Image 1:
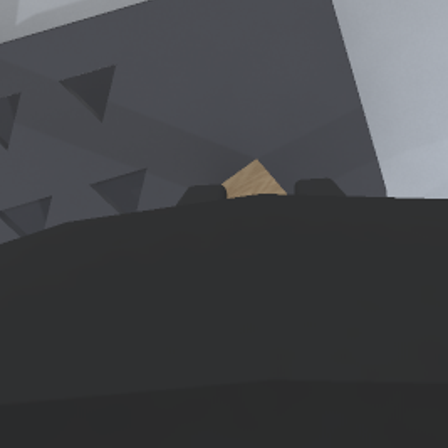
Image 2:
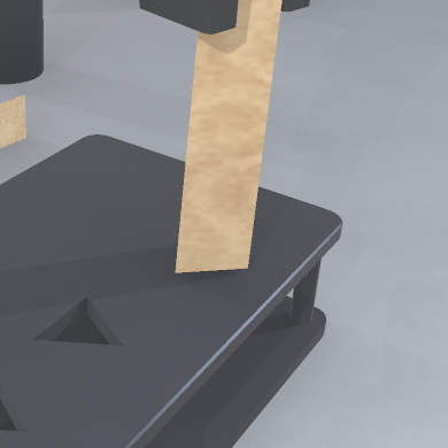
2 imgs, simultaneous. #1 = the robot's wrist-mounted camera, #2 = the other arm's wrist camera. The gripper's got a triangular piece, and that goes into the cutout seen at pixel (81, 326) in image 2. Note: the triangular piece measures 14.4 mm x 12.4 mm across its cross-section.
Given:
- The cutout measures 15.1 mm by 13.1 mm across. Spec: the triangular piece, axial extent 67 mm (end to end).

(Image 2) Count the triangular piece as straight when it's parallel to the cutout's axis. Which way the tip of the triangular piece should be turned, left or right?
It should be turned to the right.

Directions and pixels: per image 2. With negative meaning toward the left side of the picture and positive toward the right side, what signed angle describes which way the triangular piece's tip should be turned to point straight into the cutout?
+2°

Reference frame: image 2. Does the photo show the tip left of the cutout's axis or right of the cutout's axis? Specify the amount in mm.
21.7 mm right

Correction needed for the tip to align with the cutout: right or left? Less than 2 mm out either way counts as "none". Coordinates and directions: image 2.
left

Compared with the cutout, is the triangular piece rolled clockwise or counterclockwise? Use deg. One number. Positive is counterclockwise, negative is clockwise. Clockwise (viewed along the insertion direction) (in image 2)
+18

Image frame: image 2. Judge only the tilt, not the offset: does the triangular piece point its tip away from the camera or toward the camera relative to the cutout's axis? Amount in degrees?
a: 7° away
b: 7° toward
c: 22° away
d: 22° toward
b

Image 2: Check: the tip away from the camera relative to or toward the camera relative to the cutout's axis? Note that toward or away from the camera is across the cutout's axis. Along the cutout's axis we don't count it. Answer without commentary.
away

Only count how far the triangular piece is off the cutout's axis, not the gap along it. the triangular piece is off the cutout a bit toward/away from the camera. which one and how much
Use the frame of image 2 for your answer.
away, 20.8 mm
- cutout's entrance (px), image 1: x=122, y=192
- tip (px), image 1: x=242, y=189
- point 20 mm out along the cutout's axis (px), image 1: x=104, y=215
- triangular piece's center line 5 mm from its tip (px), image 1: x=244, y=192
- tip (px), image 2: x=205, y=260
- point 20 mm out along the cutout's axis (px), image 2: x=81, y=226
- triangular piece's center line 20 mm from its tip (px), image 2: x=215, y=162
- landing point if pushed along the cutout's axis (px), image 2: x=204, y=264
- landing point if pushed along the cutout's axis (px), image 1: x=242, y=188
